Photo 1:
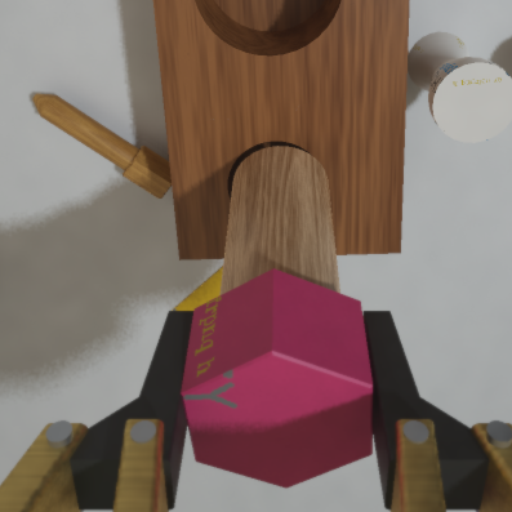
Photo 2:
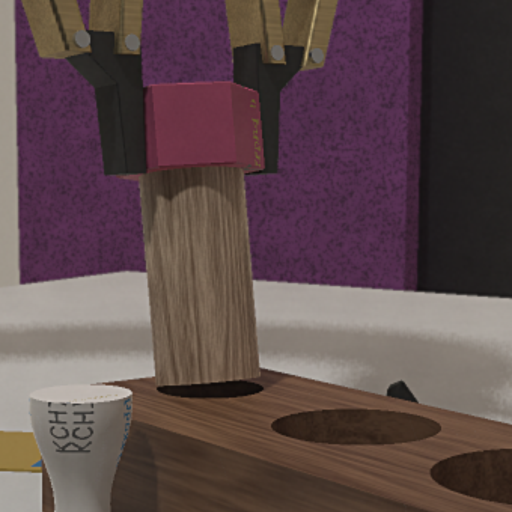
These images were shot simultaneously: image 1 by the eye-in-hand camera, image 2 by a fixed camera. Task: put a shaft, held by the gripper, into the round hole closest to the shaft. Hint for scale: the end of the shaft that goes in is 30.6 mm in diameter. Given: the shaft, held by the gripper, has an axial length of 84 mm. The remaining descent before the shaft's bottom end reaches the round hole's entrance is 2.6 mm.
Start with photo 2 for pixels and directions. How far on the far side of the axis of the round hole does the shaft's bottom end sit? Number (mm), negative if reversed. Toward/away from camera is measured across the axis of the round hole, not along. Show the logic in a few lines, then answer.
Photo 2: tip at (208, 380), round hole at (210, 388)
Photo 1: tip at (280, 186), round hole at (276, 186)
Let g be the gap along the axis, d the offset away from photo 2's camera, and s the offset to the right in photo 2
s ≈ -0.6 mm
In photo 2 it looks 2.2 mm out along the axis: 0.98 g + 0.18 d = 2.2
In photo 1 it looks 0.2 mm out along the axis: 0.44 g + 0.76 d - 0.48 s = 0.2
Solving: g = 2.5 mm, d = -1.6 mm
So: -1.6
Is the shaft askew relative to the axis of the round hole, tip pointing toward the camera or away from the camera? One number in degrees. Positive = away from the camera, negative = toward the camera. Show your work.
If it were straight, the shaft would be seen about 80° from end-on
It's seen about 88° from end-on
Its back end leans 88 - 80 = 8° away from the camera, so its tip points toward the camera
So: -8
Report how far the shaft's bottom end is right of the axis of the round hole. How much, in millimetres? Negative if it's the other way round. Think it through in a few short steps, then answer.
Tip at (208, 380), round hole at (210, 388)
Gap along the axis ≈ 2.6 mm
Pushed straight in, it lands at (208, 389)
Its miss has a component of 2.1 px left
Scale that way ≈ 3.42 px/mm
Offset = 2.1 / 3.42 = 0.6 mm
So: -0.6
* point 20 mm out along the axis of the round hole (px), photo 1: (275, 216)
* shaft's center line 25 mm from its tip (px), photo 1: (280, 237)
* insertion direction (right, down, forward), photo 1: [0.00, -0.34, 0.94]
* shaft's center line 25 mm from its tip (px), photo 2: (201, 295)
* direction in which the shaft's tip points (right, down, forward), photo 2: [0.08, 1.00, 0.00]
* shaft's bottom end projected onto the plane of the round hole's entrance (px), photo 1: (280, 183)
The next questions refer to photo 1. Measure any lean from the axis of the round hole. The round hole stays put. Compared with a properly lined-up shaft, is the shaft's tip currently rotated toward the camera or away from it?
The tip is rotated 9° toward the camera.
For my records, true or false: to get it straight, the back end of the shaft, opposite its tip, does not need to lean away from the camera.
True
